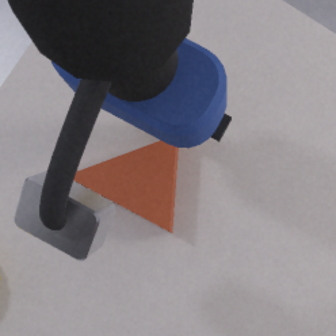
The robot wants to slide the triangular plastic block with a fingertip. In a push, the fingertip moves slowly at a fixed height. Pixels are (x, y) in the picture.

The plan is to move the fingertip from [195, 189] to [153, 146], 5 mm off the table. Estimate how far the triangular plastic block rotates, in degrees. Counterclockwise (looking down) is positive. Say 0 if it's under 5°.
35
